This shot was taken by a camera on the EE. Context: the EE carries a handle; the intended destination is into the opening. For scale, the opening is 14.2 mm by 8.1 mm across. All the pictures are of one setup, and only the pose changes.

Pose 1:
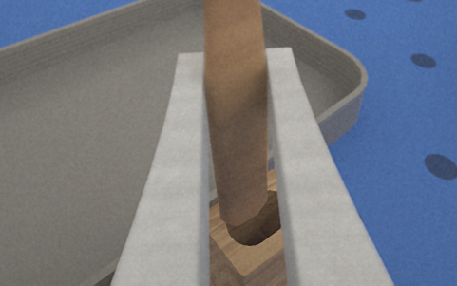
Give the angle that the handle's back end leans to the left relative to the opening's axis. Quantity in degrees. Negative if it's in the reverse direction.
5
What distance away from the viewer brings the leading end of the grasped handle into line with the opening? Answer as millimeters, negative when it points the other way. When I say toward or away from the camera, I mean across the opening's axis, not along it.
1.0
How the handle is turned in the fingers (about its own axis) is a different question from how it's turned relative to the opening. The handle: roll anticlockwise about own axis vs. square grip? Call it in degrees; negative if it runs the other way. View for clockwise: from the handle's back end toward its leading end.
27
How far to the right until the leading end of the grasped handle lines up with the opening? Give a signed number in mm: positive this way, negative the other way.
3.0

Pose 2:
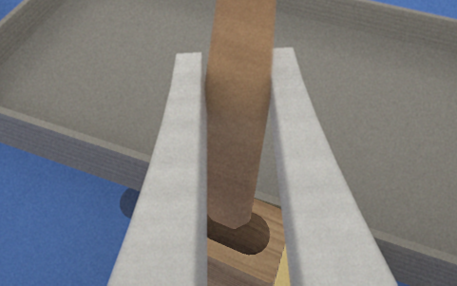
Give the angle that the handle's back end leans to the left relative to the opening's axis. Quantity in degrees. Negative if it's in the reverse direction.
0
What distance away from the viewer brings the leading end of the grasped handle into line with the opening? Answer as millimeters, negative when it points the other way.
0.7
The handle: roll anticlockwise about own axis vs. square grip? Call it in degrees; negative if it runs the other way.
-23
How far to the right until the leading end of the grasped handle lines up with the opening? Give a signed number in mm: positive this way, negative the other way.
1.9

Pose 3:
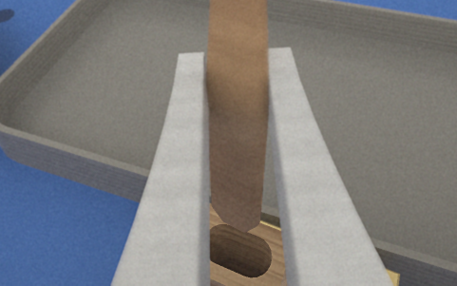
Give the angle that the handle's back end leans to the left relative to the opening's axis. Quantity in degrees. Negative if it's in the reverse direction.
-2
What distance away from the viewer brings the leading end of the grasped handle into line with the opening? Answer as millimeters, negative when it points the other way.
0.1
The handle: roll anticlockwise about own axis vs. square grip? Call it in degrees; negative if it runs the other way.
-29
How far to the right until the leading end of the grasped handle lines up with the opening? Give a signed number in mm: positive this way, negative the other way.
0.0

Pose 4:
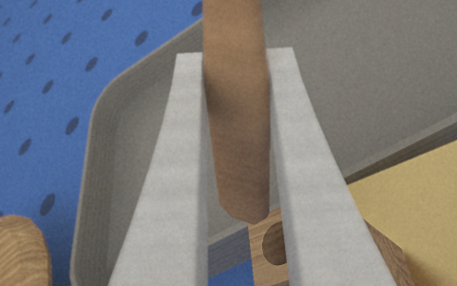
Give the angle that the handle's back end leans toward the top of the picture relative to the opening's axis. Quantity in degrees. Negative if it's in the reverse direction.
22
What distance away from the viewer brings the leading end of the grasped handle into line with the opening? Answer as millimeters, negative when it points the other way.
-2.2
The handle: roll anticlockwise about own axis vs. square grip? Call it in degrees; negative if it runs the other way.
-22
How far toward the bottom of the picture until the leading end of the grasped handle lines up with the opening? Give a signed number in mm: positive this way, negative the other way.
-1.0

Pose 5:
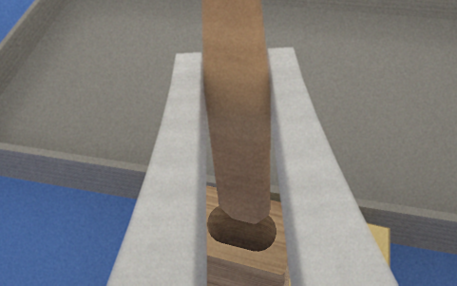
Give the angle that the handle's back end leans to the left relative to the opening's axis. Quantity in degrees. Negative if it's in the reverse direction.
0
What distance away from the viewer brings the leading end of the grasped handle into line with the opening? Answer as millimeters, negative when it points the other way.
2.0
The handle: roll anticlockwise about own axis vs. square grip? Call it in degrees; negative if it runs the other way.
-17
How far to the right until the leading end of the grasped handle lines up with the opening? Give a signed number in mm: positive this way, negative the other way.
-0.8

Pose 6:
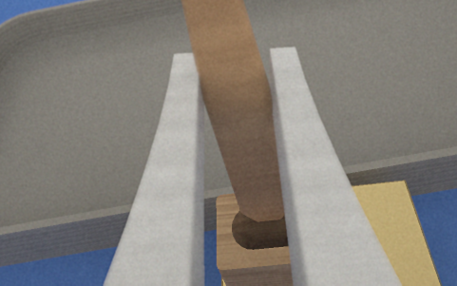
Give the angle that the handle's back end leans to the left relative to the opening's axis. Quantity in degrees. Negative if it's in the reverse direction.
0
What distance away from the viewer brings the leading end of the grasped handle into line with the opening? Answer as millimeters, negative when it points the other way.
-1.8
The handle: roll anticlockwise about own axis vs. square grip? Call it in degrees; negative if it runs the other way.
0

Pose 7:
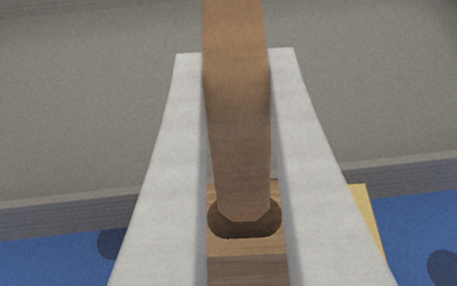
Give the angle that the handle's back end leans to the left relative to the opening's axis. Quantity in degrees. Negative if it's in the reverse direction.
0
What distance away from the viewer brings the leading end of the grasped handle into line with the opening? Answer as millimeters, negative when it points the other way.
0.0
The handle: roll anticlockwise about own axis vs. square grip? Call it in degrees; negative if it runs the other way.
0
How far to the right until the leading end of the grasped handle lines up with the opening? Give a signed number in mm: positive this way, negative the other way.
0.0
